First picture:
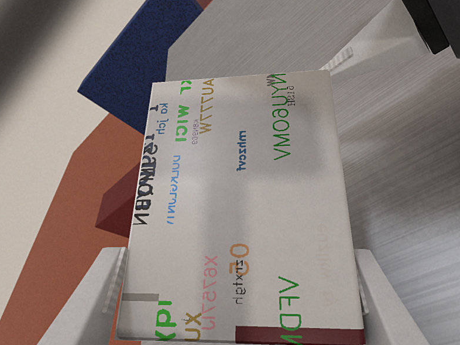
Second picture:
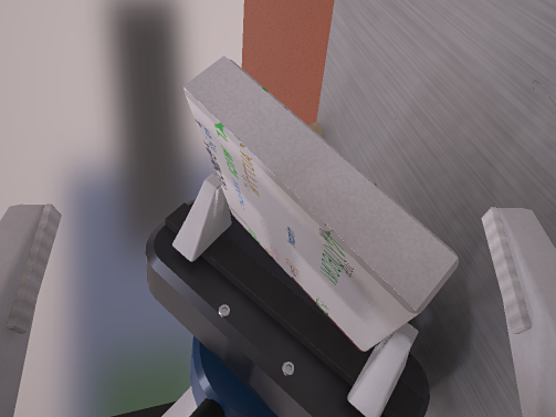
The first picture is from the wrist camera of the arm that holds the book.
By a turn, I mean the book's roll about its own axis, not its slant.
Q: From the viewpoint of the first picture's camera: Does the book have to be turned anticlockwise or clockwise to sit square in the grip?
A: Clockwise

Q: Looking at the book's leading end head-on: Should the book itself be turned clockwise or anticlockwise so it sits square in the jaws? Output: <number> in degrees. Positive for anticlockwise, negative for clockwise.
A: 8

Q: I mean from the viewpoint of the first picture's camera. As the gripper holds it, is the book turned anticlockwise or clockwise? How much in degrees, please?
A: Anticlockwise, 8°

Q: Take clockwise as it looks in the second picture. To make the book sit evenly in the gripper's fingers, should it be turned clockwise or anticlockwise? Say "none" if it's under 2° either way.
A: Anticlockwise
